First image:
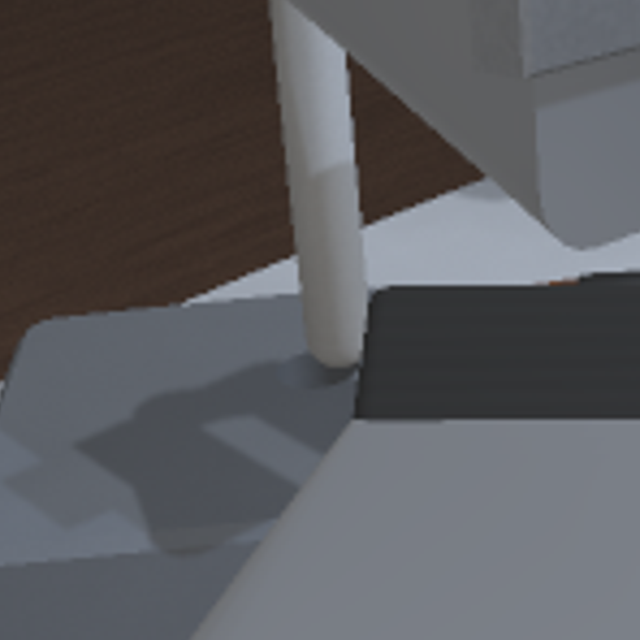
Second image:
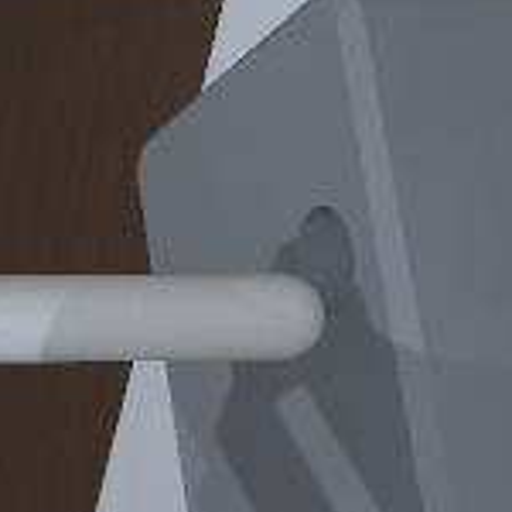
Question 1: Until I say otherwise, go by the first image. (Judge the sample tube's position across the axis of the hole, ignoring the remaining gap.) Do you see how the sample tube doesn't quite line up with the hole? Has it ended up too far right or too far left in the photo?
It's ended up too far right.

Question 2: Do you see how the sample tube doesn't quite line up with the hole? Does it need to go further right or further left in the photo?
It needs to go further left.

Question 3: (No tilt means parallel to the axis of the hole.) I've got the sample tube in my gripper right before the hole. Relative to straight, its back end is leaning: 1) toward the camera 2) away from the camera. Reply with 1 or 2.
2

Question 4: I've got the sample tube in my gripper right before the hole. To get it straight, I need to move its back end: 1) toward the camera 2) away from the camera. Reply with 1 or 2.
1

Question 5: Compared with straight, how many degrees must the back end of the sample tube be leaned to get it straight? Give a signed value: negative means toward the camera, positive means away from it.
-4.0°

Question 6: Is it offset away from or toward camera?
Toward

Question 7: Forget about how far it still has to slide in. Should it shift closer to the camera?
No
